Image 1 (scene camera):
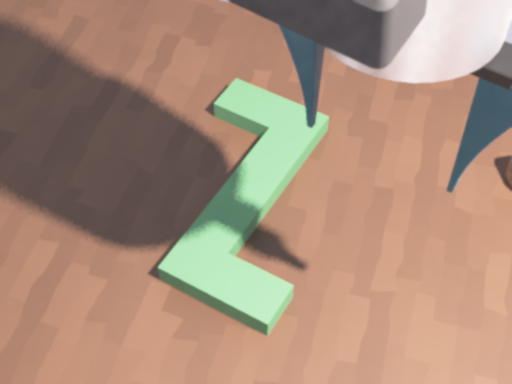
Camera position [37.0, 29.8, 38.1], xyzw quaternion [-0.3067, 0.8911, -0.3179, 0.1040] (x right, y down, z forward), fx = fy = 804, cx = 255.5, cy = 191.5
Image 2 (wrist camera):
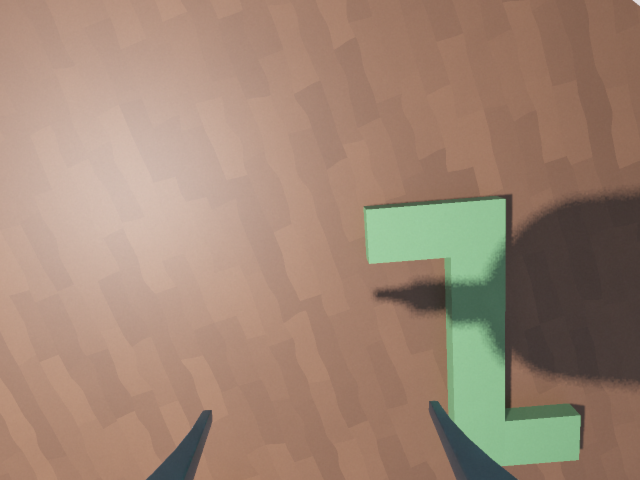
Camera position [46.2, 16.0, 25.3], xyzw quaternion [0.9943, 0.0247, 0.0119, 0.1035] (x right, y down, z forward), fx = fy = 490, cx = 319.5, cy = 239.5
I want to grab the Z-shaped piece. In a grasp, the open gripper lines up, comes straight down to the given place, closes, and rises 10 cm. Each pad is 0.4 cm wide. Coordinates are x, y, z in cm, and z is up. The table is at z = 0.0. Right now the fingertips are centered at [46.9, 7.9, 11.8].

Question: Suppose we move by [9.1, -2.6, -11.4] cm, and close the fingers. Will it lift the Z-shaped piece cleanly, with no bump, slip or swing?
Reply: Yes.

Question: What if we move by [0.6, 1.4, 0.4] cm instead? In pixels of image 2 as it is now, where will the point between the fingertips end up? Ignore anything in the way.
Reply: [343, 375]

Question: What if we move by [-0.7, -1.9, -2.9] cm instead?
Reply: [297, 413]

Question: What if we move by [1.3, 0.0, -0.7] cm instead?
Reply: [361, 399]

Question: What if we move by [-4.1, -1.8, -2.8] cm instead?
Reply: [205, 407]

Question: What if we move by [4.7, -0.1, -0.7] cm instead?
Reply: [465, 406]

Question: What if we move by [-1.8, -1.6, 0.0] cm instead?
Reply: [259, 455]

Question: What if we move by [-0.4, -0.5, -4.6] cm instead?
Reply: [306, 358]
